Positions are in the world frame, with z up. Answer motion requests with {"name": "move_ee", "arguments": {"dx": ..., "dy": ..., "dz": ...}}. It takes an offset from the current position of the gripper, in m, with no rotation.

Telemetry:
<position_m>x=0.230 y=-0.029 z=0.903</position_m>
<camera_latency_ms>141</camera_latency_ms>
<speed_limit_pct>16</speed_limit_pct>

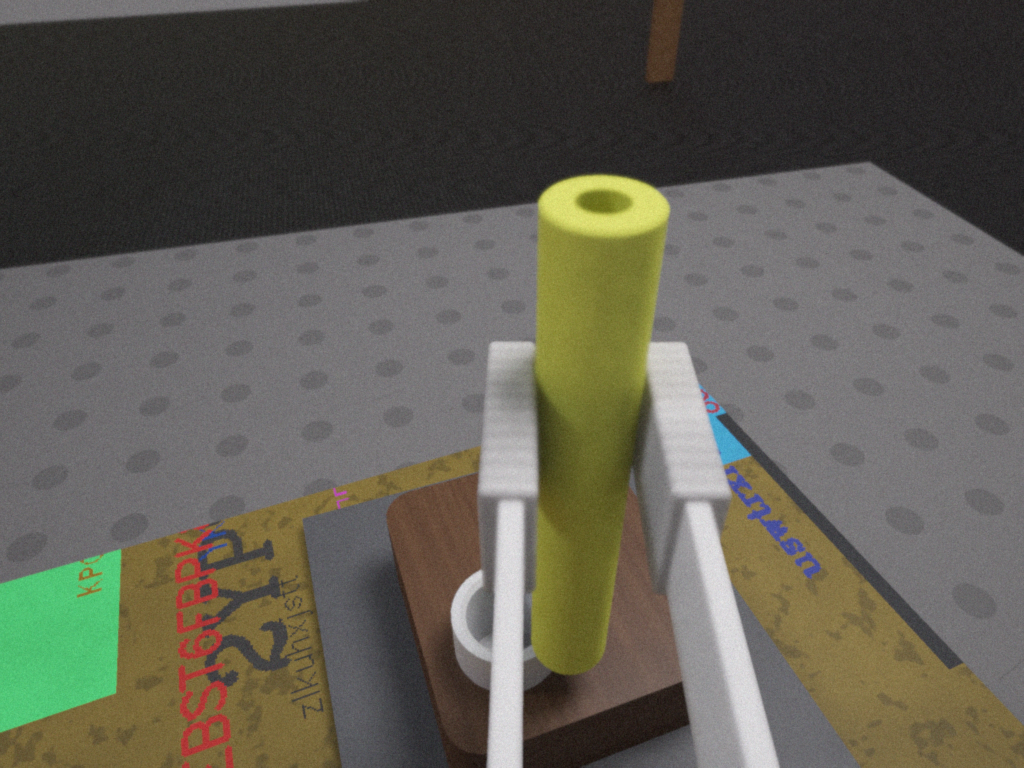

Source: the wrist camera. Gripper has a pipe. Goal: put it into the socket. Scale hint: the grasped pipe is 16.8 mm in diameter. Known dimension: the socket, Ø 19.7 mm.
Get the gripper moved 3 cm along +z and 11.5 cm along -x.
{"name": "move_ee", "arguments": {"dx": -0.115, "dy": 0.000, "dz": 0.030}}

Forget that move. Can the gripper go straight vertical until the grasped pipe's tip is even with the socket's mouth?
{"name": "move_ee", "arguments": {"dx": 0.000, "dy": 0.000, "dz": -0.001}}
